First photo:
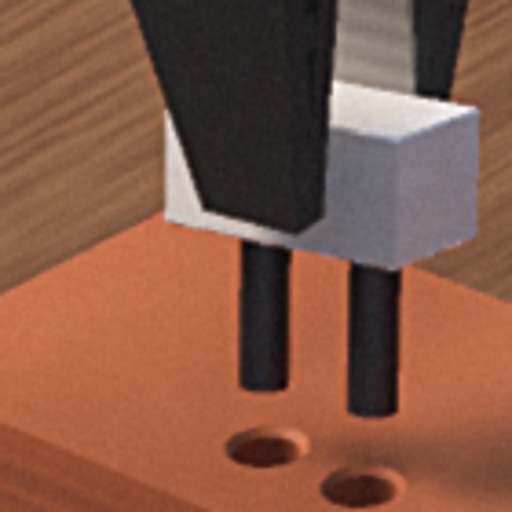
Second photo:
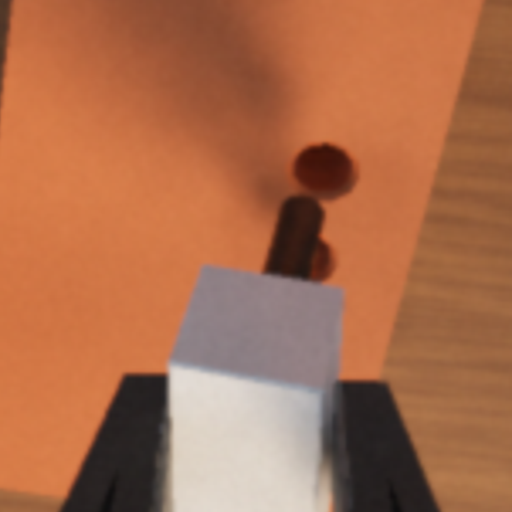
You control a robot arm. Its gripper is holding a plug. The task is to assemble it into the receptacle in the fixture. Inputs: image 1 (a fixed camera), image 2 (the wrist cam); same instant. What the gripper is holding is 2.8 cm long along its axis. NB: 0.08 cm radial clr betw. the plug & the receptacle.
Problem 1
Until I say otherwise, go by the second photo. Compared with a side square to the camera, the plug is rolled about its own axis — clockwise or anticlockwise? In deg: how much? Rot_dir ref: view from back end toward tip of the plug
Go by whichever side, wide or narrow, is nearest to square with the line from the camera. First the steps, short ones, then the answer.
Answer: Across its tip, its midline runs from (280, 253) to (322, 260)
Square to the camera, that would run from (280, 251) to (322, 263)
So it's rolled about 9° anticlockwise
Answer: anticlockwise, 9 degrees

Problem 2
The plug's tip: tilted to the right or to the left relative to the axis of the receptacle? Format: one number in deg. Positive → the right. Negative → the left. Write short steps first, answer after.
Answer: Tip at (301, 257)
20 mm back along its center line: (261, 410)
If it were straight, that would be at (304, 407)
The difference has a component of 42.8 px to the left
At about 11.02 px/mm, that's 42.8 / 11.02 = 3.9 mm
Its back end leans asin(3.9 / 20) = 11° that way, so its tip points to the right
Answer: 11

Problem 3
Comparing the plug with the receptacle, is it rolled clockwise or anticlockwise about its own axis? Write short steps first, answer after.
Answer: Across its tip, its midline runs from (280, 253) to (322, 260)
Matched to the receptacle, that would run from (280, 251) to (322, 263)
So it's rolled about 9° anticlockwise
Answer: anticlockwise

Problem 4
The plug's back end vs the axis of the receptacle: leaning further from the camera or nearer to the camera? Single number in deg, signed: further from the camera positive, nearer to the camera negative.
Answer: 2
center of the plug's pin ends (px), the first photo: (317, 397)
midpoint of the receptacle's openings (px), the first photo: (314, 466)
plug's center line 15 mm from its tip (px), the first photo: (320, 239)
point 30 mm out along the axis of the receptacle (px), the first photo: (295, 171)
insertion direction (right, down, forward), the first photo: [0.05, 0.85, 0.52]
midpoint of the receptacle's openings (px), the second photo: (312, 216)
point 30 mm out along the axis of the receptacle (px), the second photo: (319, 438)
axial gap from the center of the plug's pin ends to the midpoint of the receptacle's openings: 6.5 mm
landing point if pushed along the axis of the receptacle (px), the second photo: (300, 216)
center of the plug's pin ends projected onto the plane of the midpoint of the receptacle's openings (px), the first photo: (321, 460)

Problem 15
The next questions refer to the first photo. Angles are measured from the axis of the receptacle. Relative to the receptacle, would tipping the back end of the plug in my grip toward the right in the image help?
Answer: No

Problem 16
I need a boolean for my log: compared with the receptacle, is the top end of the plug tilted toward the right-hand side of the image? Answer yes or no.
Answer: yes
